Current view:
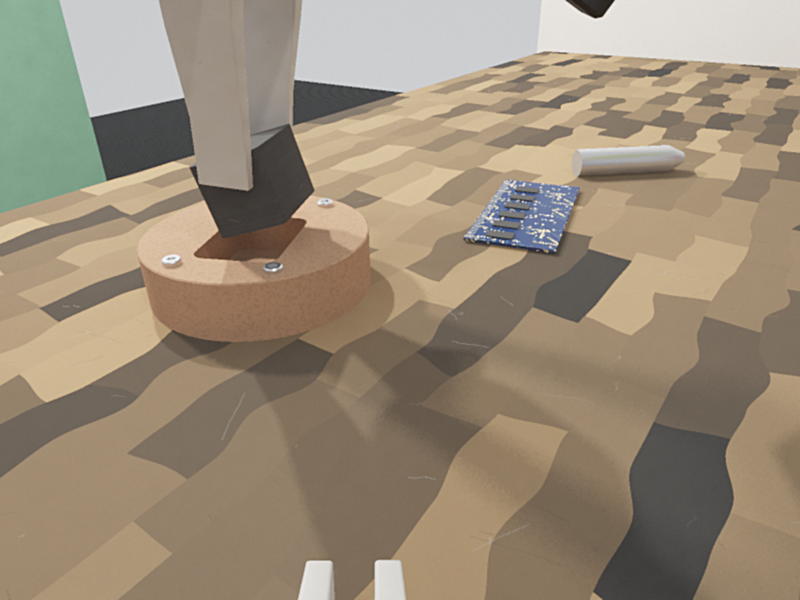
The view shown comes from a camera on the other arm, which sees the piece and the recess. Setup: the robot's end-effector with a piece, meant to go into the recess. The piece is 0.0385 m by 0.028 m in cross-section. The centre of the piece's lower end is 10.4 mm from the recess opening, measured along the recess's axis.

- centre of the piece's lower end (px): x=270, y=213
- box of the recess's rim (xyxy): [188, 214, 310, 263]
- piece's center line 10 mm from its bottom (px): x=260, y=189
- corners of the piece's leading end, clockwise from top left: x=219, y=239, x=258, y=204, x=316, y=189, x=285, y=223
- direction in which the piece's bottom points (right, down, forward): [0.29, 0.86, 0.42]
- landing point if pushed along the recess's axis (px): x=273, y=237
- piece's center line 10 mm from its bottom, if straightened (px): x=267, y=188
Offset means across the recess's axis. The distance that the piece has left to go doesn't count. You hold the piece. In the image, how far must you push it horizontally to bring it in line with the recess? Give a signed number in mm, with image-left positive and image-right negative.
+7.9 mm
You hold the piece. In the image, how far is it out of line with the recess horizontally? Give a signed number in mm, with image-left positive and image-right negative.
-7.9 mm
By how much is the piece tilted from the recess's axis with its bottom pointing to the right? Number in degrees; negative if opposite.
+15
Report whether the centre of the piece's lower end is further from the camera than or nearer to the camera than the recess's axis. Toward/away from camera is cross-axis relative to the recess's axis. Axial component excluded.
nearer
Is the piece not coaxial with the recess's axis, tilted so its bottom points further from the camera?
no
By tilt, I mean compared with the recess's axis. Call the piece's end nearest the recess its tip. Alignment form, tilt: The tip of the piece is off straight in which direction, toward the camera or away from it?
The tip is off straight by 7° toward the camera.
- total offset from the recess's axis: 8.4 mm
